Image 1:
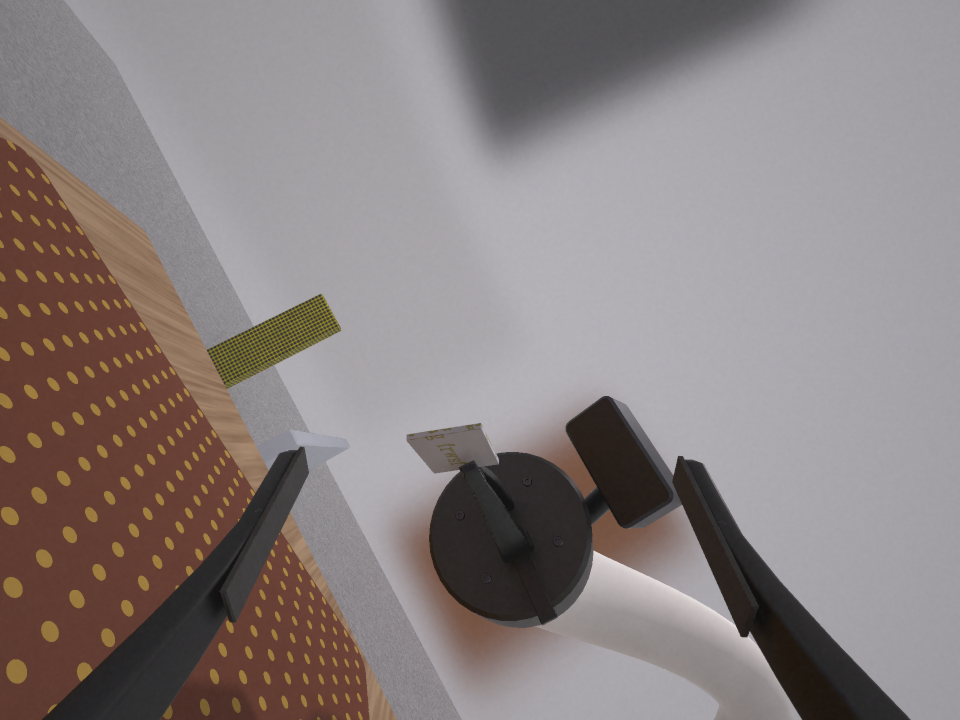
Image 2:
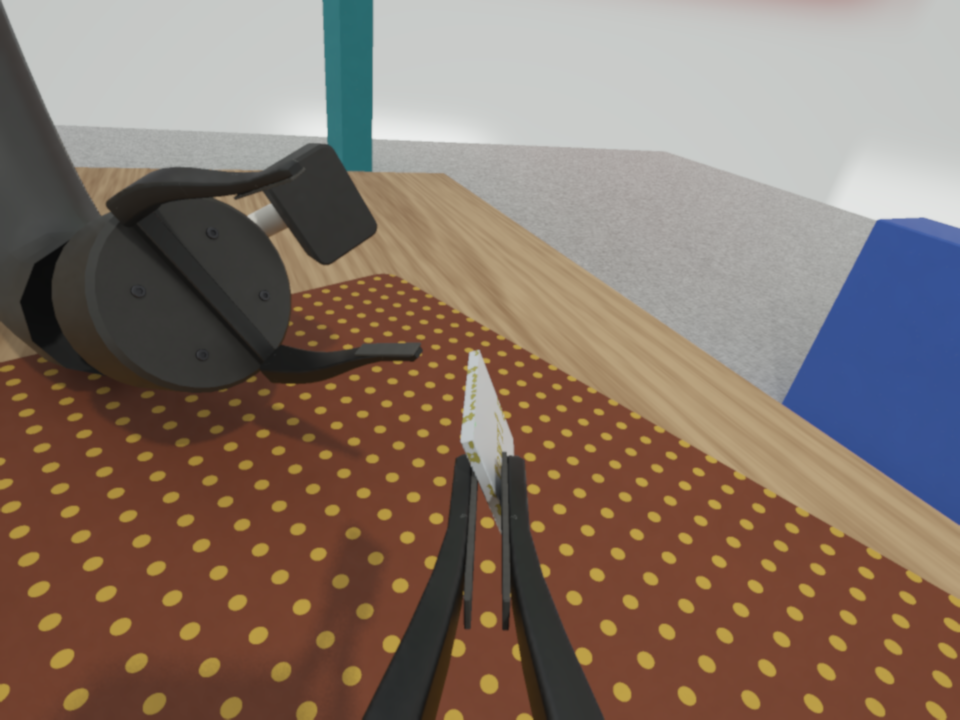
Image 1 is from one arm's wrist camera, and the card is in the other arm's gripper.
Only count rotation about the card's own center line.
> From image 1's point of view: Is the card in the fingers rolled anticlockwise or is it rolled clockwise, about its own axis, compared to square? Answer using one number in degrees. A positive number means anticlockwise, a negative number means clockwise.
-19
